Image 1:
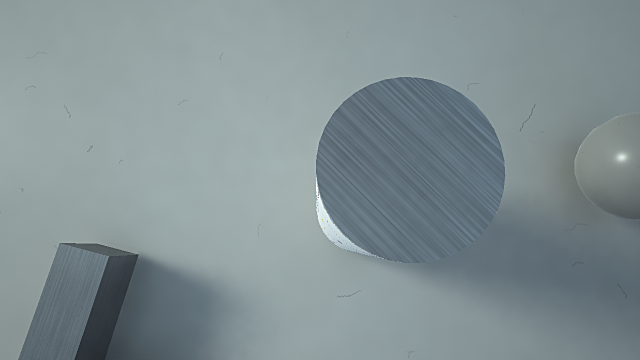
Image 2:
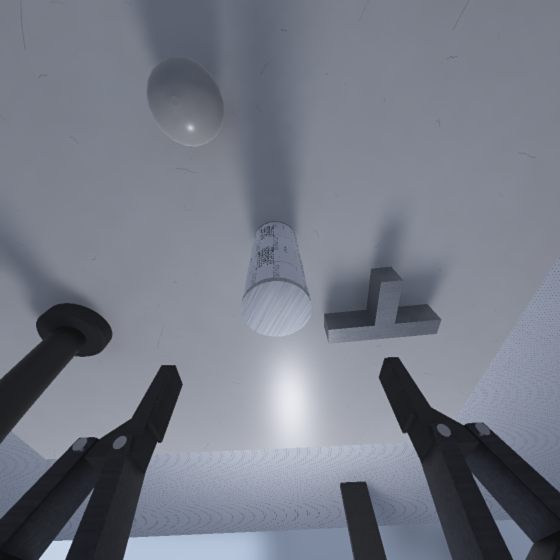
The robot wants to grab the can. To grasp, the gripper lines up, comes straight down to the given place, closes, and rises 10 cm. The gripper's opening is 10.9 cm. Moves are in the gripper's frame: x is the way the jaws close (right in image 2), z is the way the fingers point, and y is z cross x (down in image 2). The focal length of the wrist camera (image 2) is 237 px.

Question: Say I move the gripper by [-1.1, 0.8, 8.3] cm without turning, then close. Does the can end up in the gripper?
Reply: Yes.

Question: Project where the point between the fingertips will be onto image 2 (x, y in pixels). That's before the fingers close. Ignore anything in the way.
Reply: [265, 294]

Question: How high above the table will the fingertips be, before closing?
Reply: 10.7 cm
